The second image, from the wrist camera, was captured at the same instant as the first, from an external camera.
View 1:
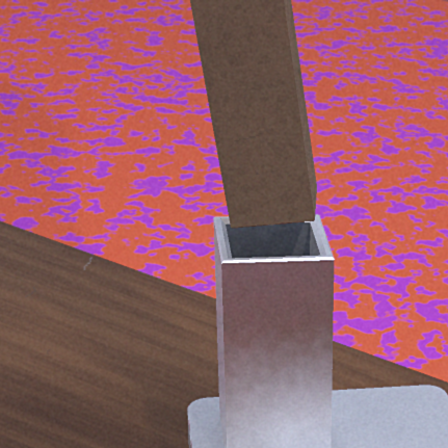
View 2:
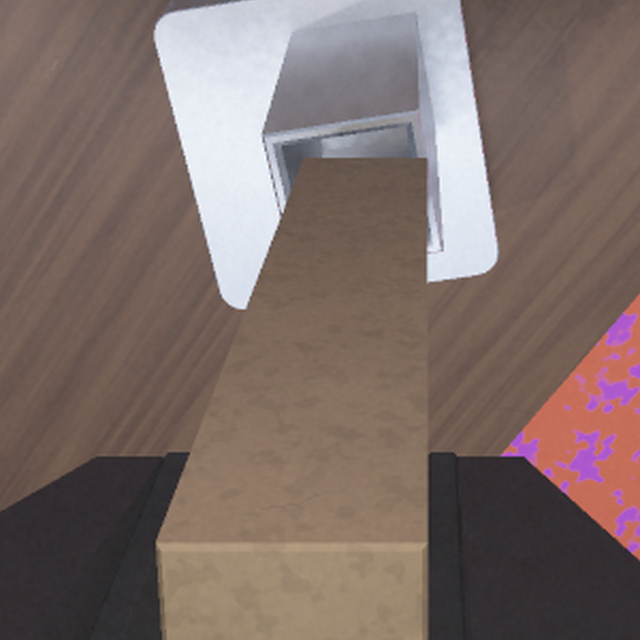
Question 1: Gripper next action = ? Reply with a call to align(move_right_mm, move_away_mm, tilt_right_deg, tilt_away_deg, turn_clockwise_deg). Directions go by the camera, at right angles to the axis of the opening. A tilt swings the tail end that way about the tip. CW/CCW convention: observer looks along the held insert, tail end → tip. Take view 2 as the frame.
align(-1.8, -0.3, 2, 8, -9)
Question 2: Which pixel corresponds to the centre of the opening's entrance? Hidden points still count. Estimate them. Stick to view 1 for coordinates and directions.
(272, 236)
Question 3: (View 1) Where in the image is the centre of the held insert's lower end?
(275, 208)
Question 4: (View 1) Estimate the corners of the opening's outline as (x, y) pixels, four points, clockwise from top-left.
(225, 220), (310, 218), (321, 253), (232, 256)
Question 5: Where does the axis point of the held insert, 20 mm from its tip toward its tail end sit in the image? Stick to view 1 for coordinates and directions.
(260, 112)
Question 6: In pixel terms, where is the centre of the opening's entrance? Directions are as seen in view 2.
(354, 195)
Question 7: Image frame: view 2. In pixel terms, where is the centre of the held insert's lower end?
(366, 215)
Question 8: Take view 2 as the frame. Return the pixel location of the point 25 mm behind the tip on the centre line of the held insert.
(355, 283)
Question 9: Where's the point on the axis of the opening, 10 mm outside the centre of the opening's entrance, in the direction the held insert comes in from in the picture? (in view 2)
(351, 227)
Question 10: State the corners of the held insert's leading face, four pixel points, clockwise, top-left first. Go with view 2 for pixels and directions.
(303, 156), (427, 156), (427, 272), (307, 272)
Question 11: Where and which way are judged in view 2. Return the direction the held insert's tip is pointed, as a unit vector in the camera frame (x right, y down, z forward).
[0.00, -0.26, 0.97]
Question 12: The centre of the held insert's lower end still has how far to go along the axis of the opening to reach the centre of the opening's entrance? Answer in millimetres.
5 mm
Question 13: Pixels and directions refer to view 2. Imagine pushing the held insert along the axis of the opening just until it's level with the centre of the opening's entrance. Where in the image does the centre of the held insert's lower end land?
(367, 198)
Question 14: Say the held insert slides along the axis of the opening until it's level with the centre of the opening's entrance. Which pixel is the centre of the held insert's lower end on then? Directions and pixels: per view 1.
(275, 232)
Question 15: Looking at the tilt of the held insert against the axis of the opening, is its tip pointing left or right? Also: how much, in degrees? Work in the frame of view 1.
8° right
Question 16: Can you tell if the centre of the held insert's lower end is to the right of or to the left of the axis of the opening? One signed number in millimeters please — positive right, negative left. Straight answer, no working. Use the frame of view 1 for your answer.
1
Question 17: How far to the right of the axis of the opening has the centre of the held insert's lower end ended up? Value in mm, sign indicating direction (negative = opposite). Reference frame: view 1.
1
